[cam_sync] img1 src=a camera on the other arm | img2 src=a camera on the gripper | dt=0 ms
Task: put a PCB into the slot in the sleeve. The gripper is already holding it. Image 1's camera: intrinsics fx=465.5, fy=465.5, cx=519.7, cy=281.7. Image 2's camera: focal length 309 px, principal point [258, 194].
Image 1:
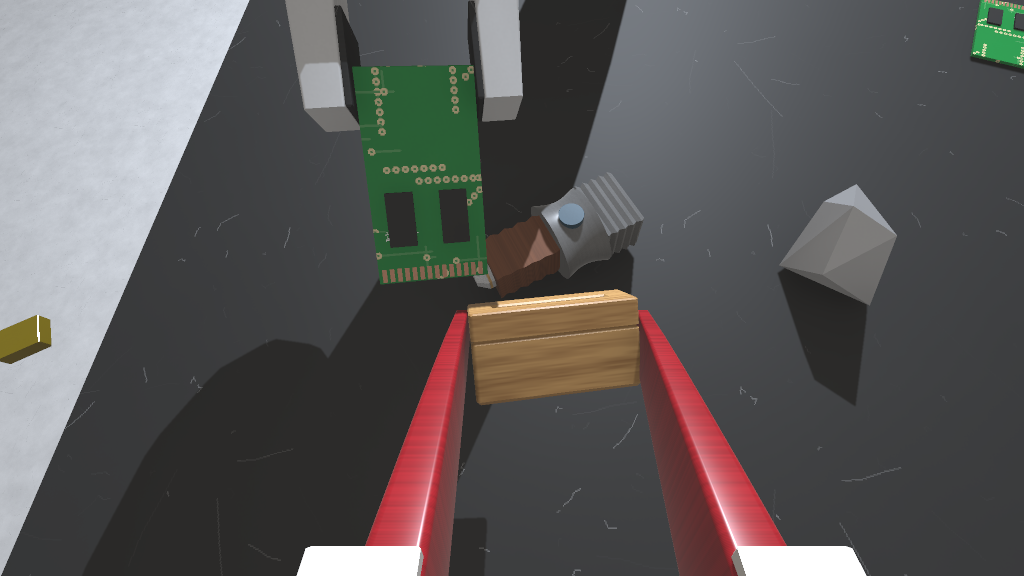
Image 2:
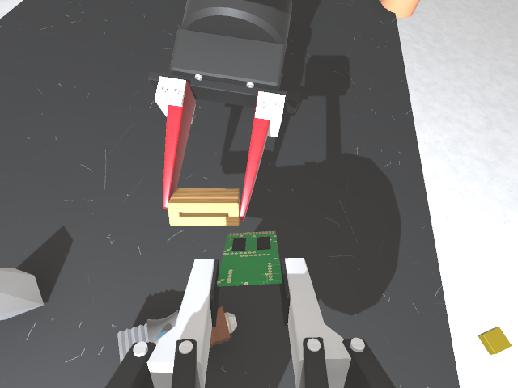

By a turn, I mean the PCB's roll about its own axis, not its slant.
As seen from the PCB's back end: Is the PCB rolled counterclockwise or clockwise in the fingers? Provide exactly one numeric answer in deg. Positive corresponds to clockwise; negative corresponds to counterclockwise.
-3

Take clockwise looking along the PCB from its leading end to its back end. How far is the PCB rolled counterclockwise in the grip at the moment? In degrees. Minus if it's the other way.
-3

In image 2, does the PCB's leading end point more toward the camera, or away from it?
Away

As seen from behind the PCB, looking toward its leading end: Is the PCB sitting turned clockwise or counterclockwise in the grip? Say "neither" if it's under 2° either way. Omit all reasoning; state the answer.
Counterclockwise
